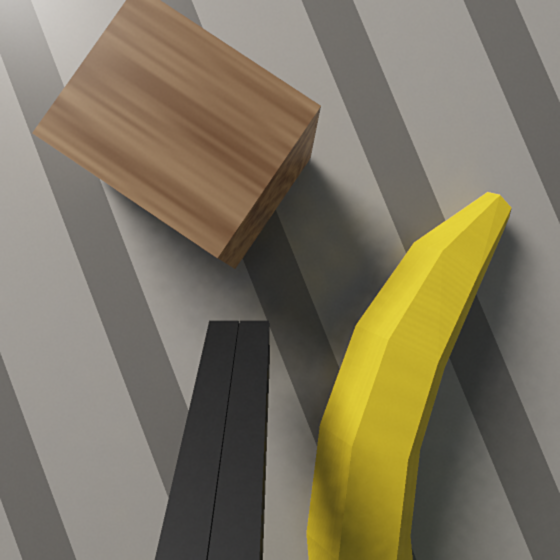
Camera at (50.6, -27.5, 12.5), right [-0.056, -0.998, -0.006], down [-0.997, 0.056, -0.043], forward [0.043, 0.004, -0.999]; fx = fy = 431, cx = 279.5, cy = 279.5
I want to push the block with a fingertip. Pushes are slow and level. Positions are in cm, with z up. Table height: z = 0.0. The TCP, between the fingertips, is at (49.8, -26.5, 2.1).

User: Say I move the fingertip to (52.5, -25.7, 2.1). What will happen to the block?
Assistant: It slides along with almost no turn.
